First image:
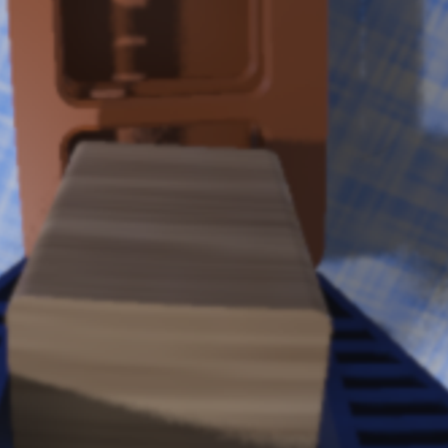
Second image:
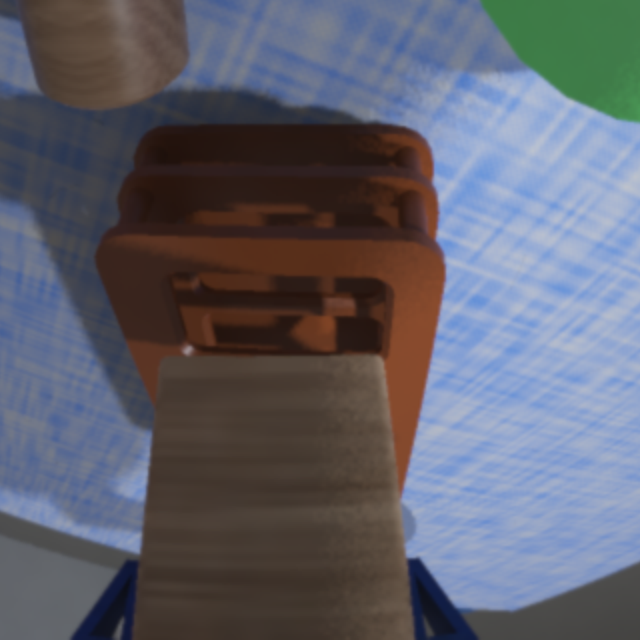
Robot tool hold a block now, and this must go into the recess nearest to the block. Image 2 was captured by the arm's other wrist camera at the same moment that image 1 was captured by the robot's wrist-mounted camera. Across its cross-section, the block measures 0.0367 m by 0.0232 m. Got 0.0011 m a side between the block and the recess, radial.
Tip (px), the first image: (174, 207)
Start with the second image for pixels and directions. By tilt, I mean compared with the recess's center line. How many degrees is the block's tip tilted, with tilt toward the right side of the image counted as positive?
-6°
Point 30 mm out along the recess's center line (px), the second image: (260, 472)
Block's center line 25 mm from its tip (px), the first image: (171, 262)
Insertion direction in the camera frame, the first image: [-0.15, -0.17, 0.97]
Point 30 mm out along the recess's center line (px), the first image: (183, 250)
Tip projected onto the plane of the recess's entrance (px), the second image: (279, 329)
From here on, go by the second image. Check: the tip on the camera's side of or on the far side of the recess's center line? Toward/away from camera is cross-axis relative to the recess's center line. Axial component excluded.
Far side
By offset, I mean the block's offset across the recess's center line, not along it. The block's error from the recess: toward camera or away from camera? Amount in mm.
Away from camera, 1.6 mm.
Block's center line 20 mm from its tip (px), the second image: (272, 497)
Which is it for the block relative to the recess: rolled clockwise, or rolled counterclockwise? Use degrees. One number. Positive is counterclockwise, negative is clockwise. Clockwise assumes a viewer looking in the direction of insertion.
-4
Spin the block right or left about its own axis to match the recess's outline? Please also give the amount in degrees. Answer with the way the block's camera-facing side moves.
4° left
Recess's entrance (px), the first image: (168, 191)
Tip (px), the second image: (271, 392)
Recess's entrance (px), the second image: (278, 324)
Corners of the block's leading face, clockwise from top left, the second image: (158, 354), (385, 353), (369, 420), (174, 421)
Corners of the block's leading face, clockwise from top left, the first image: (74, 139), (279, 150), (270, 269), (73, 260)
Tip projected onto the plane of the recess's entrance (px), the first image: (167, 183)
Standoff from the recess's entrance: 13.7 mm
